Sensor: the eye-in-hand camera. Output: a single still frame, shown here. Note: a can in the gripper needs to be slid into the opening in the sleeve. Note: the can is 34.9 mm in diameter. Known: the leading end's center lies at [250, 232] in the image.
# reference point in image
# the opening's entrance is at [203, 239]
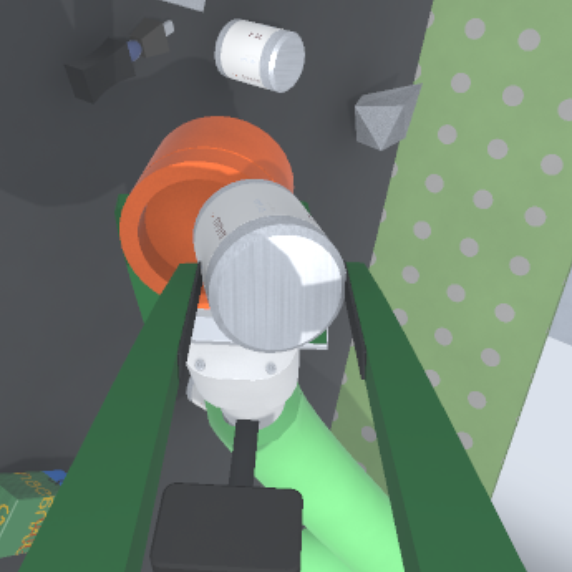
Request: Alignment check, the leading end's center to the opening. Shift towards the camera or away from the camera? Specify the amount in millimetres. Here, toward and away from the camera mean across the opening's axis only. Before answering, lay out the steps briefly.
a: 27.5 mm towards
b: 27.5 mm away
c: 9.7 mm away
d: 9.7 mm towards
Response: Leading end at [250, 232], opening at [203, 239]
Gap along the axis ≈ 4.9 mm
Pushed straight in, it lands at [252, 224]
Its miss has a component of 27.0 px towards the camera
Scale that way ≈ 2.79 px/mm
Offset = 27.0 / 2.79 = 9.7 mm
Answer: c
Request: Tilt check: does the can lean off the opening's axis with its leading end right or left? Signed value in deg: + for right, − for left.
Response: -13
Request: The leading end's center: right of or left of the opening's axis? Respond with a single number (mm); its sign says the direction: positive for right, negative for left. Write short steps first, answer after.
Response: Leading end at [250, 232], opening at [203, 239]
Gap along the axis ≈ 4.9 mm
Pushed straight in, it lands at [252, 224]
Its miss has a component of 42.8 px right
Scale that way ≈ 3.23 px/mm
Offset = 42.8 / 3.23 = 13.3 mm
Answer: +13.3
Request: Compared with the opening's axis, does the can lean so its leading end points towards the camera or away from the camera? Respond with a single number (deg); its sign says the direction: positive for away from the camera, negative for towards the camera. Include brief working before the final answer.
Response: Leading end at [250, 232]
30 mm back along its center line: [270, 272]
If it were straight, that would be at [238, 287]
The difference has a component of 19.4 px towards the camera
At about 3.22 px/mm, that's 19.4 / 3.22 = 6.0 mm
Its back end leans asin(6.0 / 30) = 12° that way, so its leading end points away from the camera
Answer: +12
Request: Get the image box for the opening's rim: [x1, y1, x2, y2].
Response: [137, 179, 268, 294]
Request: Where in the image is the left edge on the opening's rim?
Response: [138, 222]
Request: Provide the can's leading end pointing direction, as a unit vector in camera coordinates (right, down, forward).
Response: [-0.23, -0.32, 0.92]
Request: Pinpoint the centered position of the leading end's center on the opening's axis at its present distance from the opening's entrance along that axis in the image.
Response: [200, 247]
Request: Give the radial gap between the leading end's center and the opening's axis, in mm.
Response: 16.4
